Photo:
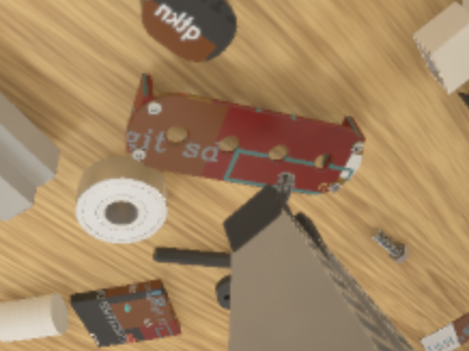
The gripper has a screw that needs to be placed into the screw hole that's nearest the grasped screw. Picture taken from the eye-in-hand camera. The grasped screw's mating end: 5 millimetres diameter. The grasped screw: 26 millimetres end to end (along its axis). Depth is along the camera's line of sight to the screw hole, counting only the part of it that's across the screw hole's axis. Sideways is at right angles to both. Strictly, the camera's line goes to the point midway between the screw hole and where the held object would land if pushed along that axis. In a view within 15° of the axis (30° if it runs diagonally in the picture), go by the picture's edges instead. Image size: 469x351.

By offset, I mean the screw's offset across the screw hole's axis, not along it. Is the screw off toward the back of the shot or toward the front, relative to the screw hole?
Toward the front
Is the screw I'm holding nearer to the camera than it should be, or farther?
It's nearer than it should be.
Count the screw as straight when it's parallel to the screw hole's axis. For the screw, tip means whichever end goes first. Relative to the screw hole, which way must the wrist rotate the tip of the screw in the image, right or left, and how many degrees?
Left, 28 degrees
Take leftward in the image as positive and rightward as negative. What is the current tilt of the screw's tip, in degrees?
-28°
